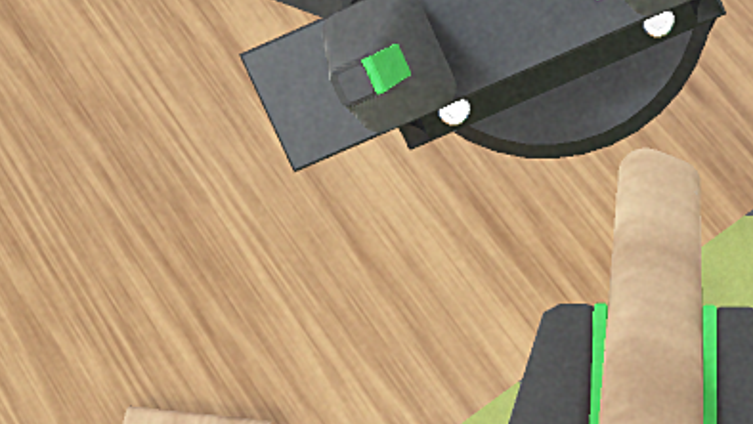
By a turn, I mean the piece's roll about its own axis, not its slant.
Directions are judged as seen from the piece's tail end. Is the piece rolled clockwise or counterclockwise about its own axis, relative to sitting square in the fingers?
clockwise
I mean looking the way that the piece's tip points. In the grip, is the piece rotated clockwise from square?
yes
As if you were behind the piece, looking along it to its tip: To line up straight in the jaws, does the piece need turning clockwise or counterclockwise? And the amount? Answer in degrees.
counterclockwise, 23°
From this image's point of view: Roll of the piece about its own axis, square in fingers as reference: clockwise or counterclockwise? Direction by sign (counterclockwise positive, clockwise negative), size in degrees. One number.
-23
